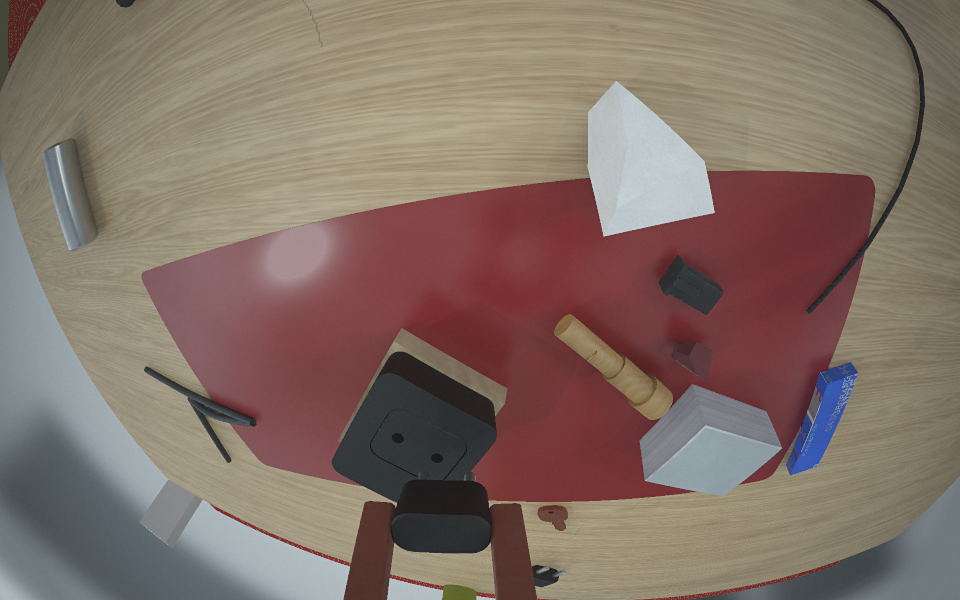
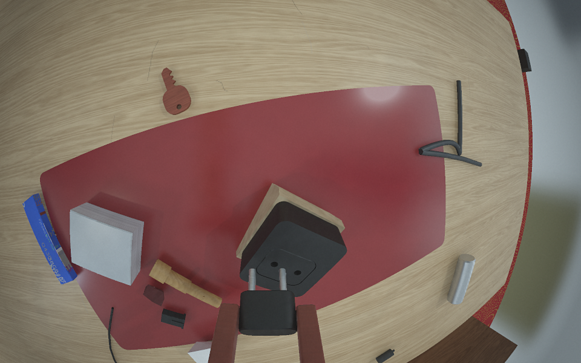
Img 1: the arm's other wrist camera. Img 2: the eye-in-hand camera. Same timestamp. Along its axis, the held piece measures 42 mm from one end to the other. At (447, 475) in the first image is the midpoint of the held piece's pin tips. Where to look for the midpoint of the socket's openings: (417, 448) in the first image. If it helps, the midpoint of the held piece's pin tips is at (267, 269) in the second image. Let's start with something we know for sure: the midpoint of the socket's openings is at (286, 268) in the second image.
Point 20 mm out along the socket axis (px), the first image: (410, 479)
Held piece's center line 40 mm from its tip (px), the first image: (440, 531)
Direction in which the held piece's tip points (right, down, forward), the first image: [-0.03, -0.03, 1.00]
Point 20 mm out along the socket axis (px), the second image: (288, 291)
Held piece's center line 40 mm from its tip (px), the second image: (267, 329)
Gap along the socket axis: 7.4 mm
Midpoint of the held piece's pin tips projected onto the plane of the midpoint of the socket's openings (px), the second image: (267, 261)
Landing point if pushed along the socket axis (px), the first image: (448, 464)

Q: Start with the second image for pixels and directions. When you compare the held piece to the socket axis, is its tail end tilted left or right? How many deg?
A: Left, 1°

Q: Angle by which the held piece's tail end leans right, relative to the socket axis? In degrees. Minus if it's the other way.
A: -1

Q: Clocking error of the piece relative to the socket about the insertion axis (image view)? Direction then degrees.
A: CCW 31 deg

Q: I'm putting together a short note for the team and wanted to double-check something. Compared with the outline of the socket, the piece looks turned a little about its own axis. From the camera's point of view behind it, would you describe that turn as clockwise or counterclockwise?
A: Counterclockwise

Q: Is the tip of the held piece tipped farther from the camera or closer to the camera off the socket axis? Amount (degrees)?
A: Closer, 12°

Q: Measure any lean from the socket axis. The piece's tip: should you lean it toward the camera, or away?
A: away

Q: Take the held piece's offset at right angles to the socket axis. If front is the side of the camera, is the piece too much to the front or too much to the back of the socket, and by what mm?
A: Too much to the front, 8.4 mm.

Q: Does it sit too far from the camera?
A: No.

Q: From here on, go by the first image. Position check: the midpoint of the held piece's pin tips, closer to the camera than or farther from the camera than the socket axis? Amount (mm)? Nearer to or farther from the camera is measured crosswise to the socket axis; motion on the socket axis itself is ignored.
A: Farther, 5.9 mm

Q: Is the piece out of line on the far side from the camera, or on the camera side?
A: On the far side from the camera, 5.9 mm.

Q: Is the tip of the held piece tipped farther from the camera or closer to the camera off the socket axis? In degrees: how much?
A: Farther, 12°

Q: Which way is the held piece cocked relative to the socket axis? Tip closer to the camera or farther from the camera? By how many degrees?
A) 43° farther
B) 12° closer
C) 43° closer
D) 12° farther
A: D
